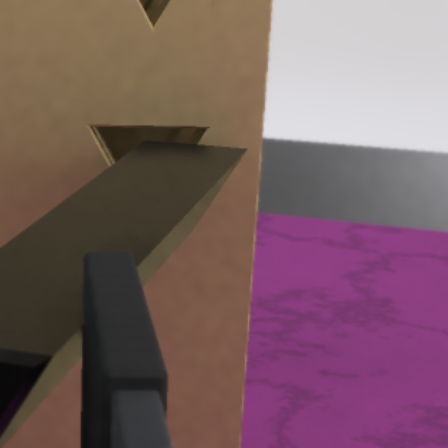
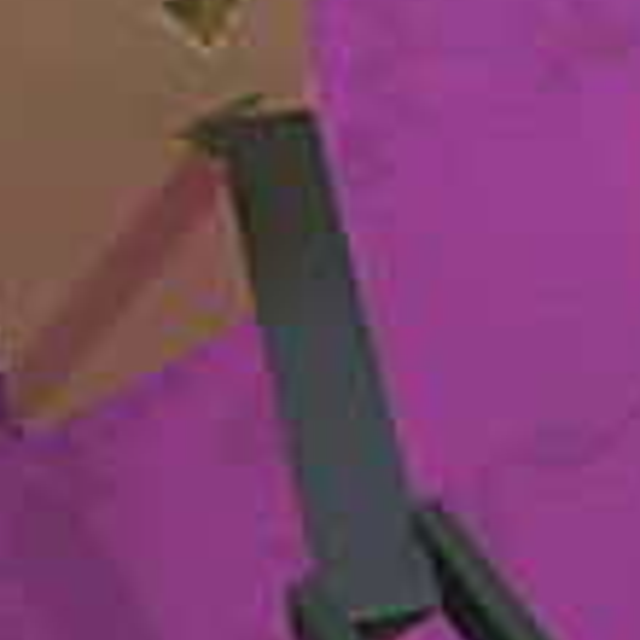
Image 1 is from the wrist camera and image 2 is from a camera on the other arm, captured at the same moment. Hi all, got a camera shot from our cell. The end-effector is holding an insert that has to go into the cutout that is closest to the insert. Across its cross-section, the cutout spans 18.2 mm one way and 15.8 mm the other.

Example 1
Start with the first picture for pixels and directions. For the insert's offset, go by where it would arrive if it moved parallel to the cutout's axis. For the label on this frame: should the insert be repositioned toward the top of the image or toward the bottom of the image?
Top
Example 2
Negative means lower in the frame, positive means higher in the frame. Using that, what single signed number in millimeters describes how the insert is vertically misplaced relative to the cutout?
-1.2 mm
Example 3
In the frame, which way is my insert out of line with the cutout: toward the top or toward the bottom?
bottom
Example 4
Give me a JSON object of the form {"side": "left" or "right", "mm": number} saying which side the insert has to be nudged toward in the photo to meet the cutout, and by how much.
{"side": "left", "mm": 7.3}
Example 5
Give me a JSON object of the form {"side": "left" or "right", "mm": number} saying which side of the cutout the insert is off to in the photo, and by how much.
{"side": "right", "mm": 7.3}
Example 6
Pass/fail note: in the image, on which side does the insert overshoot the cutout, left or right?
Right
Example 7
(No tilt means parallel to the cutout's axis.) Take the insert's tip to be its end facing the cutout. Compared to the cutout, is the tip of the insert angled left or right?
Right.
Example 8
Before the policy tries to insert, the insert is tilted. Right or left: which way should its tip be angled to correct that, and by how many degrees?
Left, 21 degrees
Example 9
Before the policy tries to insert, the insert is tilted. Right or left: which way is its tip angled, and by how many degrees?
Right, 21 degrees
